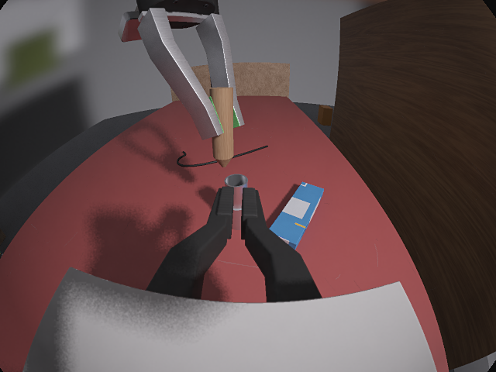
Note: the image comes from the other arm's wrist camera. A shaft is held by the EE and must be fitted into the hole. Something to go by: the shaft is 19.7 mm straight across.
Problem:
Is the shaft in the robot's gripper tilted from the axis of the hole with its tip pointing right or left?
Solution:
left
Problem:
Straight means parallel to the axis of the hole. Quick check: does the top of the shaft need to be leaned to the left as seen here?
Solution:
Yes.
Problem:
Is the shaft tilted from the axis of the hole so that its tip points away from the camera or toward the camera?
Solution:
toward
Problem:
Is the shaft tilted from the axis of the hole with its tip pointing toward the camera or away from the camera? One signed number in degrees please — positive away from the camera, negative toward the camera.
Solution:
-2
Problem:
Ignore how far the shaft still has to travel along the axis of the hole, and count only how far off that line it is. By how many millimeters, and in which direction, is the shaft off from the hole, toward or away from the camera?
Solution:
10.6 mm away from the camera
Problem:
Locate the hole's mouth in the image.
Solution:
(236, 180)
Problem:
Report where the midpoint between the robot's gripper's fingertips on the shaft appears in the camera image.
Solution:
(223, 131)
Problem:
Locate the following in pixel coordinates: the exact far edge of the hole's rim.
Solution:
(235, 174)
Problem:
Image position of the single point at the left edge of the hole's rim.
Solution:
(225, 181)
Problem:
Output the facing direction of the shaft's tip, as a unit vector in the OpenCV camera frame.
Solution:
[-0.01, 0.82, 0.57]
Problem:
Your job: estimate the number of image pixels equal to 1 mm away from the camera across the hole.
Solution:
0.6
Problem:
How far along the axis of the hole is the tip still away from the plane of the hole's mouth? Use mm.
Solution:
10.5 mm
